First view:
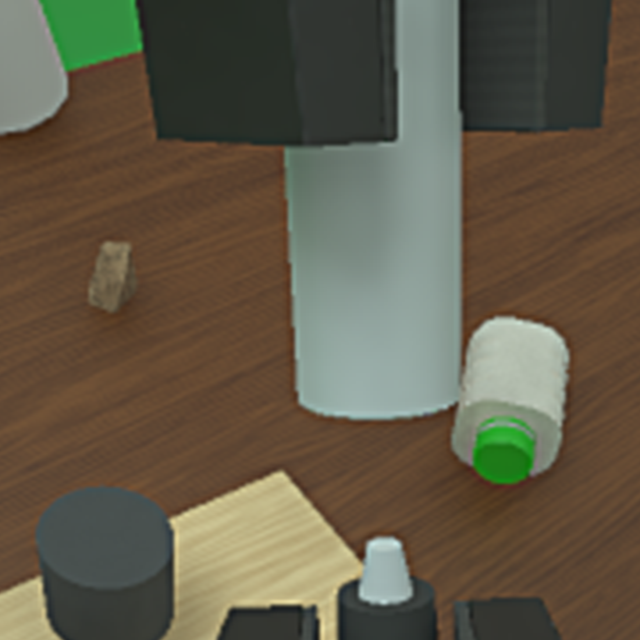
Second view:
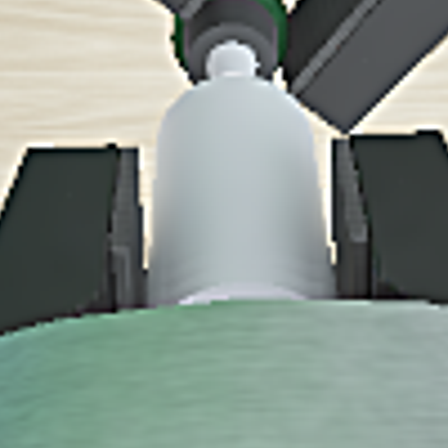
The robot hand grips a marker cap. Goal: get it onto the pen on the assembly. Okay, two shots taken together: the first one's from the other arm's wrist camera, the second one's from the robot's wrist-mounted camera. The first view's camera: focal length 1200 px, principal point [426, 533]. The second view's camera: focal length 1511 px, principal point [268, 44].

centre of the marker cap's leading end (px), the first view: [379, 398]
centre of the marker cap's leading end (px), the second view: [235, 146]
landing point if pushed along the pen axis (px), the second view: [232, 85]

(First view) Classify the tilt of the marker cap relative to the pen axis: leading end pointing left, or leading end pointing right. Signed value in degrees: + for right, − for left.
0.0
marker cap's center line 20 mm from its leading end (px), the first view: [373, 200]

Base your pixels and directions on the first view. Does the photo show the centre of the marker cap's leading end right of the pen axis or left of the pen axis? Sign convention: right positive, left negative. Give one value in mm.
0
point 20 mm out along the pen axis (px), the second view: [235, 161]
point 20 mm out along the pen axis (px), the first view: [378, 364]
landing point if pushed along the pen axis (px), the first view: [384, 544]

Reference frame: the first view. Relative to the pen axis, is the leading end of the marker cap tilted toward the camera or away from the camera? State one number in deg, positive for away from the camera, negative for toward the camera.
0.0
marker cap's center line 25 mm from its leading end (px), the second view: [240, 266]
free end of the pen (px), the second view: [232, 85]
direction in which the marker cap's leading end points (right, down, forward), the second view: [-0.04, -0.38, 0.93]
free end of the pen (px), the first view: [384, 544]
